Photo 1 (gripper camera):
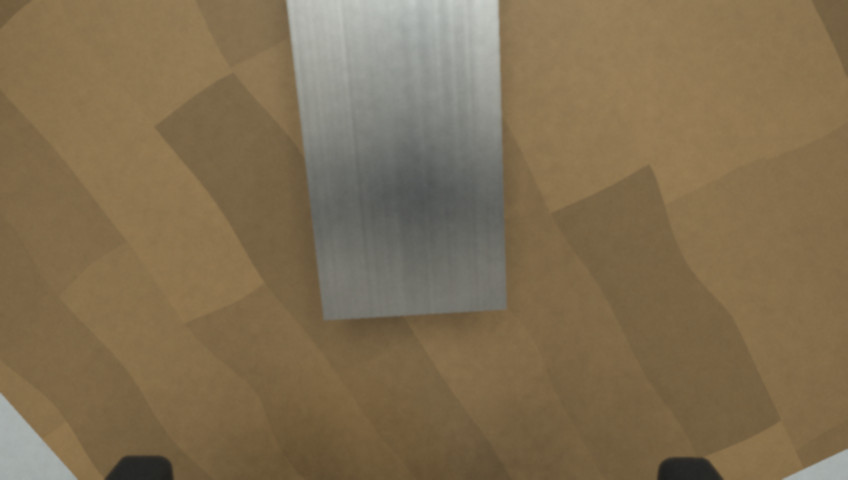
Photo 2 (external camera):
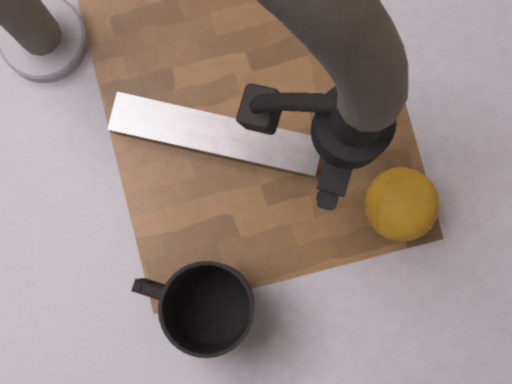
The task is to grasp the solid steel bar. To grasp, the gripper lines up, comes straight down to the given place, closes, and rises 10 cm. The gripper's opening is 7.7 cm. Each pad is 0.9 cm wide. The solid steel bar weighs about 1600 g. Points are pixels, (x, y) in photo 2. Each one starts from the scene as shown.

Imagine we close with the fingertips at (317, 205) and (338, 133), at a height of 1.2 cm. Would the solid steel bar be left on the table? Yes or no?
Yes

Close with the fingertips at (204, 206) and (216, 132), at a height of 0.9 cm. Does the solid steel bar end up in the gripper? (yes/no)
no
